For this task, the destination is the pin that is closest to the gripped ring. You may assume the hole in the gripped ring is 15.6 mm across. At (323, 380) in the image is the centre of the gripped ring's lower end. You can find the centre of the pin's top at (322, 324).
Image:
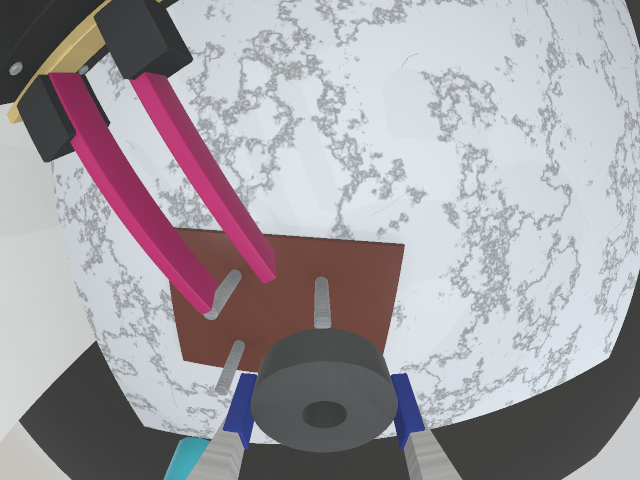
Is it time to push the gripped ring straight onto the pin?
Yes. It's lined up and straight, so push it straight on.
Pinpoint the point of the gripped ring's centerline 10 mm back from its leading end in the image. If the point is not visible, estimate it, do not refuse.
(324, 398)
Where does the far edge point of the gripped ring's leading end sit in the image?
(324, 419)
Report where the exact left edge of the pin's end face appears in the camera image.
(315, 325)
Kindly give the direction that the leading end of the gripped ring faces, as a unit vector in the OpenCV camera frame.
[-0.02, -0.24, 0.97]
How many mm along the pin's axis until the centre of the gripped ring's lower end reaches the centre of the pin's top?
41 mm
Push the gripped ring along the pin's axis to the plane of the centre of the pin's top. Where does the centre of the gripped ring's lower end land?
(322, 325)
